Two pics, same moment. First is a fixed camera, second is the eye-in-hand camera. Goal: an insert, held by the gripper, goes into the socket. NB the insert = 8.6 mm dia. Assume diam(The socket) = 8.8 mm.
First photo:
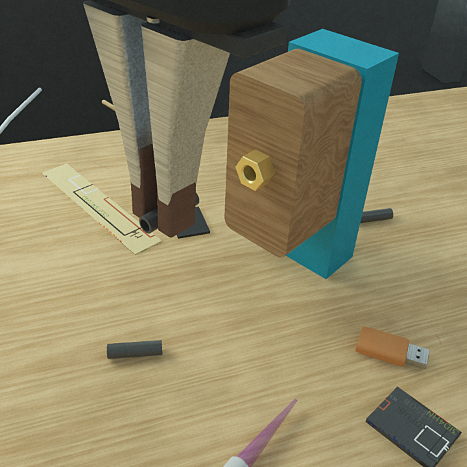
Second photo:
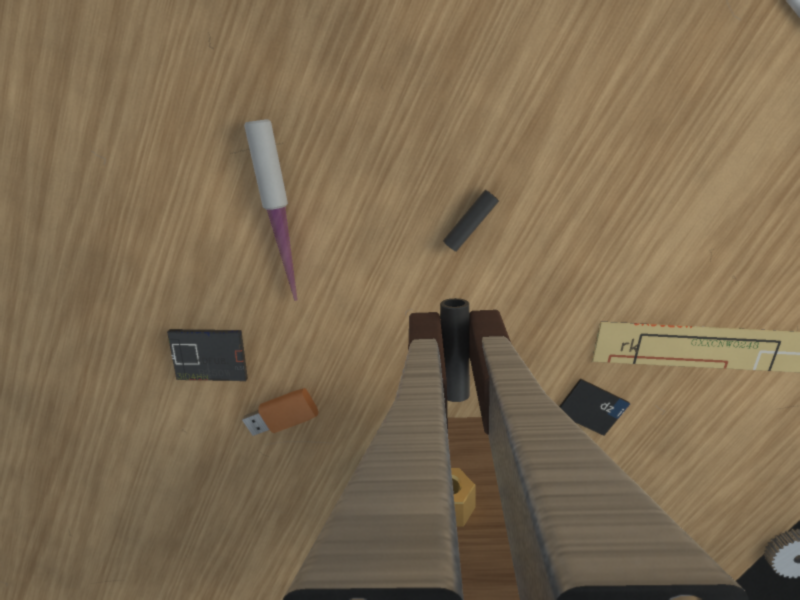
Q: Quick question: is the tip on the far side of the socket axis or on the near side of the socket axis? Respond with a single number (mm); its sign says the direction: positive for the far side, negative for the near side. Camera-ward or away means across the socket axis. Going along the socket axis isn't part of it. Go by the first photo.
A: 1.0
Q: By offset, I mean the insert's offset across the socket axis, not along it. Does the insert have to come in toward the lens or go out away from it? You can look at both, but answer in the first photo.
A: in
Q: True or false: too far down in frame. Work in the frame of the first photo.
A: False
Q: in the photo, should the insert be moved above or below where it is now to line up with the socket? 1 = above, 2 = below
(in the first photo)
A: 2
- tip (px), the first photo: (193, 197)
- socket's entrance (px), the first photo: (248, 174)
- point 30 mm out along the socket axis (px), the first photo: (208, 197)
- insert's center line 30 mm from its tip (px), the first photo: (145, 225)
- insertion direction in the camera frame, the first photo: [0.67, -0.44, 0.60]
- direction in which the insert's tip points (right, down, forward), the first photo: [0.67, -0.46, 0.58]
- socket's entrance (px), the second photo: (447, 484)
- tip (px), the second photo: (455, 394)
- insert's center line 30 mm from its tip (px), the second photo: (454, 304)
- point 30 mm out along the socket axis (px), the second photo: (445, 410)
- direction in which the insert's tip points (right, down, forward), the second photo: [0.05, 0.94, 0.35]
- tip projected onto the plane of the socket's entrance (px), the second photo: (457, 488)
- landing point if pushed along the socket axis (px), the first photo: (244, 168)
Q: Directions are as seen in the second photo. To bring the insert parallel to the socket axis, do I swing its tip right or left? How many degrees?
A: 0 deg
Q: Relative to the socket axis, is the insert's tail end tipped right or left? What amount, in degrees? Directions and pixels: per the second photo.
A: 0 deg
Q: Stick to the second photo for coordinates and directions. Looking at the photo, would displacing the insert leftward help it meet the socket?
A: Yes
